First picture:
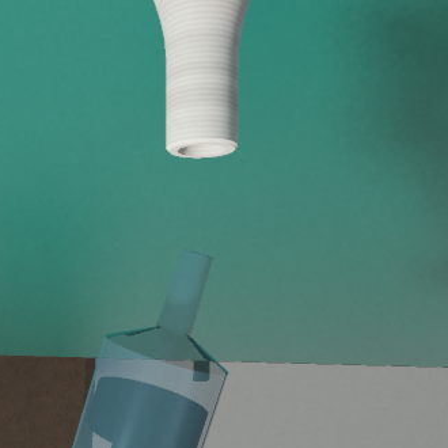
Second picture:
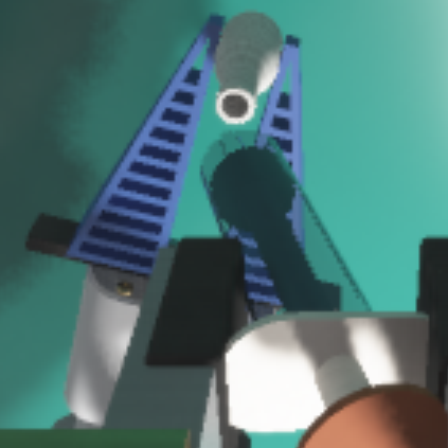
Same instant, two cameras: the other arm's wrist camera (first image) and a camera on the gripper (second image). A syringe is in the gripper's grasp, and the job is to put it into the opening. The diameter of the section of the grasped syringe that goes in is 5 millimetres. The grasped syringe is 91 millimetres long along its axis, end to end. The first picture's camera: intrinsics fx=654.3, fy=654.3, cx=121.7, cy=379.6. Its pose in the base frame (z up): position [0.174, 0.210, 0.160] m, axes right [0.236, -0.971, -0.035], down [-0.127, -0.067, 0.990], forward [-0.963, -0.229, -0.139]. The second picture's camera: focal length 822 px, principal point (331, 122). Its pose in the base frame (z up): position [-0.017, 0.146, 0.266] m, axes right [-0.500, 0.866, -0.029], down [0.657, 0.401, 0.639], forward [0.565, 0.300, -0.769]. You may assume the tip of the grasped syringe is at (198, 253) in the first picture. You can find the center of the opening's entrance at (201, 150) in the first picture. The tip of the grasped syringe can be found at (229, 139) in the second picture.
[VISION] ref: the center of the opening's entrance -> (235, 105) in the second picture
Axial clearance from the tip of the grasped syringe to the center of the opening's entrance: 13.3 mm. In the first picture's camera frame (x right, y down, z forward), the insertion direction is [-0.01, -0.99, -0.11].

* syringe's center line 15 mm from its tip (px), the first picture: (163, 363)
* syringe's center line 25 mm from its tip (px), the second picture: (255, 195)
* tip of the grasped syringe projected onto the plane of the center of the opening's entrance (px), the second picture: (235, 113)
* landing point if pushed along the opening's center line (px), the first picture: (198, 147)

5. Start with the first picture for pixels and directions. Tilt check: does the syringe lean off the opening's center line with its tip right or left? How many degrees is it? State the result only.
18 degrees right

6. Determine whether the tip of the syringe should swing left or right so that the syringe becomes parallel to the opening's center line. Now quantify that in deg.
18 degrees left

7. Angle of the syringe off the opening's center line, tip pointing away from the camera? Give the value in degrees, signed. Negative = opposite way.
-3

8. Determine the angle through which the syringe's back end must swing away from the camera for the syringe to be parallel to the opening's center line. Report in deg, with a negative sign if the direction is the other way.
-3

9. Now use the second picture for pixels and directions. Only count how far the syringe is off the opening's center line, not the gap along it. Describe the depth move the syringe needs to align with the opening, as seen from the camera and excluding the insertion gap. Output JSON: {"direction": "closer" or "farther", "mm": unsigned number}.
{"direction": "closer", "mm": 1.9}

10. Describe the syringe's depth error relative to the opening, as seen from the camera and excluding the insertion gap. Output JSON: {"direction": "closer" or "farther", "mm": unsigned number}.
{"direction": "farther", "mm": 1.9}
